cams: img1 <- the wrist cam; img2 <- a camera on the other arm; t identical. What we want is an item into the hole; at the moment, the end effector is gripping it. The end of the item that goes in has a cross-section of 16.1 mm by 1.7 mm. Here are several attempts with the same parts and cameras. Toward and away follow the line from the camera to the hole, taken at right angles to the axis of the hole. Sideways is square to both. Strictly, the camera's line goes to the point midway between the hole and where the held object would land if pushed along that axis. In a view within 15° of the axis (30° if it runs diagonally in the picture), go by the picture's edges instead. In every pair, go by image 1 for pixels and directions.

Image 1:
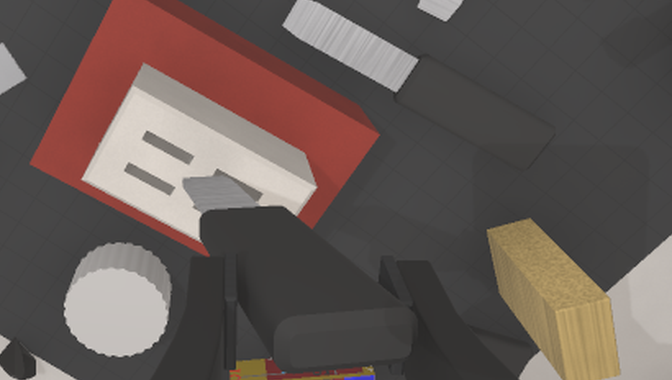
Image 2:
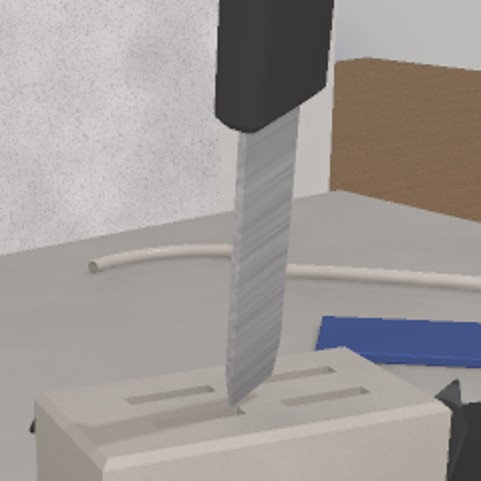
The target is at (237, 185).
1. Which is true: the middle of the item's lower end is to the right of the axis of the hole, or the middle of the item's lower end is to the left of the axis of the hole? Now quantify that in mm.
left, 12 mm
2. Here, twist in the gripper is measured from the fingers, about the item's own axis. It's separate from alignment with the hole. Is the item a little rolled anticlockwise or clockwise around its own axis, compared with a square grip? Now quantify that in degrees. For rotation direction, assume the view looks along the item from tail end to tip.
anticlockwise, 1 deg
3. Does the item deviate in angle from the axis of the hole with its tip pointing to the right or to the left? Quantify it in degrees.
left, 12 deg
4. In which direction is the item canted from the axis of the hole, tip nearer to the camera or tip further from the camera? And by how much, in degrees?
further, 10 deg
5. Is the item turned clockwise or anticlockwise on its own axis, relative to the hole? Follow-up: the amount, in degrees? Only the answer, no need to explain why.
anticlockwise, 30 deg
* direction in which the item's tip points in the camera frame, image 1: [-0.15, -0.20, 0.97]

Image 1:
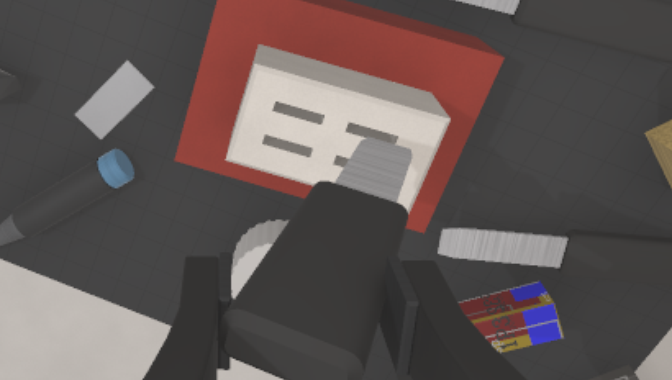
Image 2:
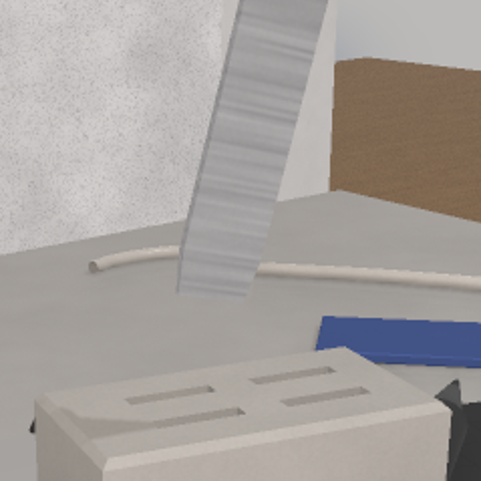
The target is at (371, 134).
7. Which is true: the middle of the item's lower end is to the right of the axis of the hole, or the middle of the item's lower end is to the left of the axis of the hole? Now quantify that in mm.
right, 4 mm
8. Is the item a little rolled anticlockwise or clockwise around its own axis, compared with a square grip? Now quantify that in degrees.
clockwise, 11 deg
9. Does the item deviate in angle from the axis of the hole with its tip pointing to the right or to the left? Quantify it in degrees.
right, 12 deg
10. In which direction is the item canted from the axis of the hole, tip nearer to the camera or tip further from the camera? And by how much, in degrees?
further, 9 deg
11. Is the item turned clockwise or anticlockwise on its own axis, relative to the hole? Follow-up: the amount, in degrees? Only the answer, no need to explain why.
anticlockwise, 5 deg
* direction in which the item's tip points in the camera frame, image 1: [0.40, -0.31, 0.86]

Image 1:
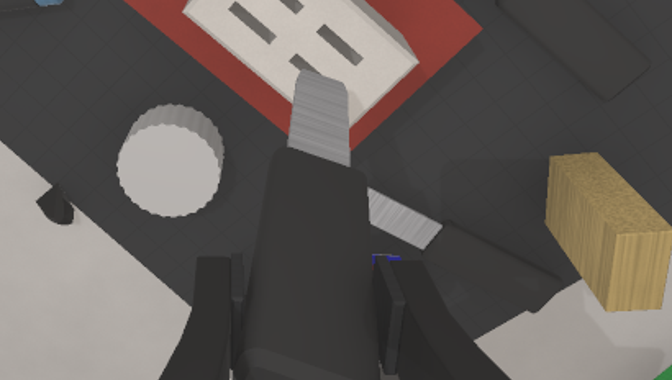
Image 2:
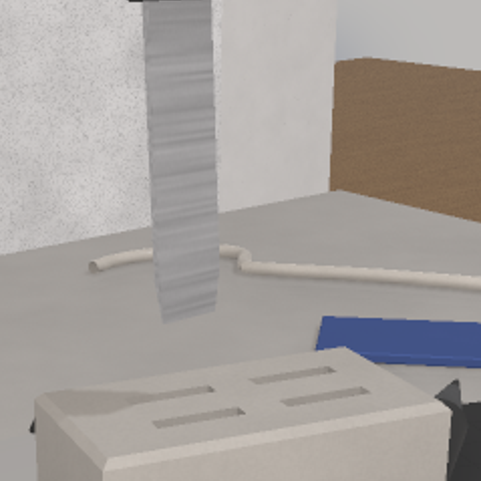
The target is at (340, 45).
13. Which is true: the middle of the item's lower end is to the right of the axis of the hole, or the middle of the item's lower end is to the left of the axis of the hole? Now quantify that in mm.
left, 8 mm
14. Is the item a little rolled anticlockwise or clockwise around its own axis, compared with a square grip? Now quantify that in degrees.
clockwise, 17 deg
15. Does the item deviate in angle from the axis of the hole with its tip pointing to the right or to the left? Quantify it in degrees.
right, 5 deg
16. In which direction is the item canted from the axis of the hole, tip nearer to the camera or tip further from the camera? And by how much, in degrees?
nearer, 3 deg
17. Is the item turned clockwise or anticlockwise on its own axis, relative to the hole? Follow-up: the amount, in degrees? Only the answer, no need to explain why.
anticlockwise, 22 deg
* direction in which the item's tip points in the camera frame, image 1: [0.20, -0.52, 0.83]
